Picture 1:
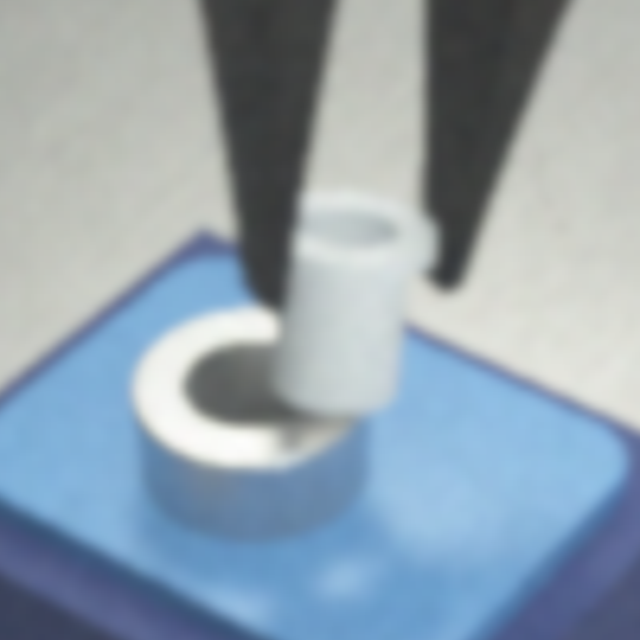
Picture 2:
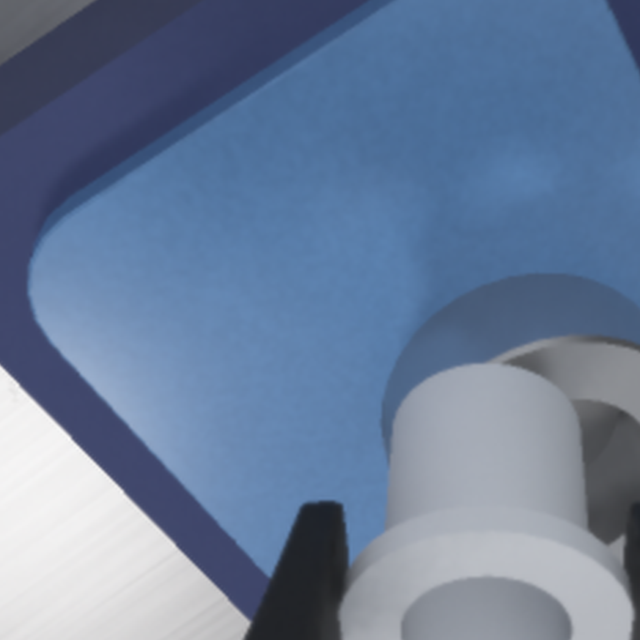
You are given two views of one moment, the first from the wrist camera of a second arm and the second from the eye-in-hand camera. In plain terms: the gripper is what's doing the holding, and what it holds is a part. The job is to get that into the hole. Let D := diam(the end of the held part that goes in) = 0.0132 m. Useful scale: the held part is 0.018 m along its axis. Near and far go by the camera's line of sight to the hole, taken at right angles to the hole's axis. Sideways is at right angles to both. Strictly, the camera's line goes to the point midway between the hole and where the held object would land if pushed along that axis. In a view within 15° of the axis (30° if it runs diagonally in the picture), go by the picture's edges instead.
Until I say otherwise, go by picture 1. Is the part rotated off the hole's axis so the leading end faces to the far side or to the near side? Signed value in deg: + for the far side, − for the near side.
-14

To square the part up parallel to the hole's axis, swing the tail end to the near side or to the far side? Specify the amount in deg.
Near side, 14°

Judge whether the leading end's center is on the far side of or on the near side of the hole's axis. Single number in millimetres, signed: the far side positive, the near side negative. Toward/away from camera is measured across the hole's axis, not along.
-4

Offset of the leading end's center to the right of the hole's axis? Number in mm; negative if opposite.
+9

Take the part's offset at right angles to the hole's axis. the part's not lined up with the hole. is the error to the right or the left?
to the right

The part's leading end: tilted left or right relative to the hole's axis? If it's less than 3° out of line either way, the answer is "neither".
Left

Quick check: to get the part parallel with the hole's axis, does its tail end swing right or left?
Left
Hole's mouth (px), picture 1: [251, 384]
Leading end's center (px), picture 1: [334, 384]
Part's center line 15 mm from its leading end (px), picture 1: [345, 251]
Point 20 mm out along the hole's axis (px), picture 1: [241, 231]
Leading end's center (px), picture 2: [486, 437]
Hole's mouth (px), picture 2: [563, 485]
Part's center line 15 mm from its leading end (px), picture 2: [486, 600]
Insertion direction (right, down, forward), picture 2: [-0.20, -0.57, 0.80]
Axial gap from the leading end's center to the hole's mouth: 3 mm
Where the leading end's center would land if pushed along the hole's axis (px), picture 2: [478, 416]
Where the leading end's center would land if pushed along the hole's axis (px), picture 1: [334, 405]

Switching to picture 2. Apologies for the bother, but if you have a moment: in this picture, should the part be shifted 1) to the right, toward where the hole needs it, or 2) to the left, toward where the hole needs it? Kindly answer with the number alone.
1

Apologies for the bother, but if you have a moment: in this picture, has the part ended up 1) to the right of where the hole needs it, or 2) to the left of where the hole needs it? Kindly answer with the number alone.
2

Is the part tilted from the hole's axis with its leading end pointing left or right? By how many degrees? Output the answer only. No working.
Right, 14°

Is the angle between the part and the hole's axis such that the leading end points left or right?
Right
